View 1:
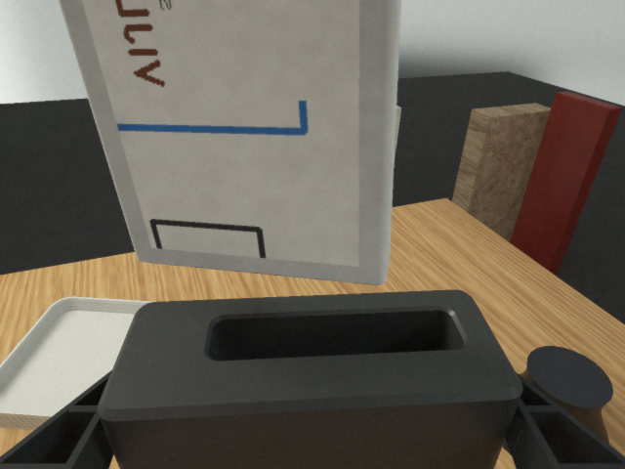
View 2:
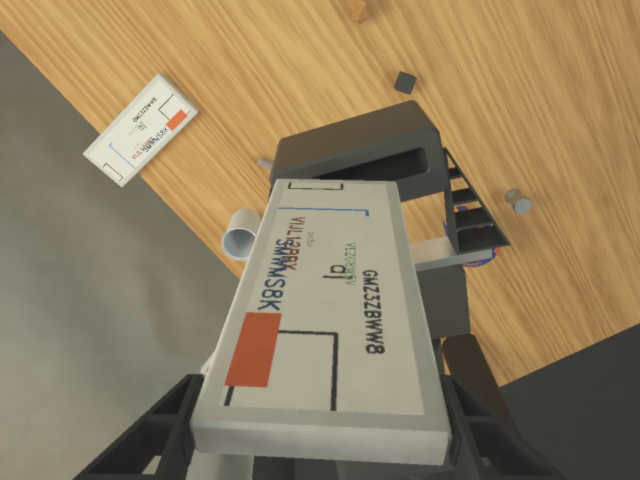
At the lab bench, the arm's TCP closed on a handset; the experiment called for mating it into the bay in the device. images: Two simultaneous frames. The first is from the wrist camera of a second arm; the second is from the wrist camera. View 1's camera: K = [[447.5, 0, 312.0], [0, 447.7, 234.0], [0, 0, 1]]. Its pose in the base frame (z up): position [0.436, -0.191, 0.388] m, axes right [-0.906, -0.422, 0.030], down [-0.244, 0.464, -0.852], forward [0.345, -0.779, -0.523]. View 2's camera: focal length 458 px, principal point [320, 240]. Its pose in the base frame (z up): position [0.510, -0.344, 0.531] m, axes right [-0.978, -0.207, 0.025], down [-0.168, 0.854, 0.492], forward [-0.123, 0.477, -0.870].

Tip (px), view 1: [260, 261]
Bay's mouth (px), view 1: [336, 331]
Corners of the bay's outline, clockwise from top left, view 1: [213, 317], [449, 307], [468, 346], [206, 358]
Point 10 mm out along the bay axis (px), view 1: [337, 298]
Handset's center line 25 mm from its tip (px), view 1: [246, 156]
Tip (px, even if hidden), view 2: [335, 189]
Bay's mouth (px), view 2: [369, 175]
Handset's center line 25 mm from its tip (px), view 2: [334, 213]
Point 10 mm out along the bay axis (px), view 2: [371, 183]
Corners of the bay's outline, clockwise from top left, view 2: [309, 179], [424, 146], [429, 171], [317, 202]
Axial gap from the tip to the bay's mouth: 17.5 mm
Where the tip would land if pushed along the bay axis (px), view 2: [334, 176]
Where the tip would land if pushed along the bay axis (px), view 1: [264, 320]
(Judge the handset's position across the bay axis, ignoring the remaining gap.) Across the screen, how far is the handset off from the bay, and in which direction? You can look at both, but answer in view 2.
17.4 mm to the left
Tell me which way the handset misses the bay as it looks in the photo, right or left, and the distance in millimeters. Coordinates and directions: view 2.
Left, 17.4 millimeters
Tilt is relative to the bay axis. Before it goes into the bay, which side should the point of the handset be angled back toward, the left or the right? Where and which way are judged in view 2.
It should be angled back toward the left.
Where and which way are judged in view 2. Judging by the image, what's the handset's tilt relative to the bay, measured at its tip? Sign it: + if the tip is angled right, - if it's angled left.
3°
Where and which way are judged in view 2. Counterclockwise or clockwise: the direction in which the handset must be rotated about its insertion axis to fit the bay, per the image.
counterclockwise
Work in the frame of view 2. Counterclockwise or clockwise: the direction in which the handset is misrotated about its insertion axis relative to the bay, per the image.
clockwise
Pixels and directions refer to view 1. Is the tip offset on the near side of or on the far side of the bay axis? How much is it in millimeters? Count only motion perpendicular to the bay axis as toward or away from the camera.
4.3 mm to the far side
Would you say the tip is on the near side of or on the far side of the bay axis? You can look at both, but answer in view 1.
Far side
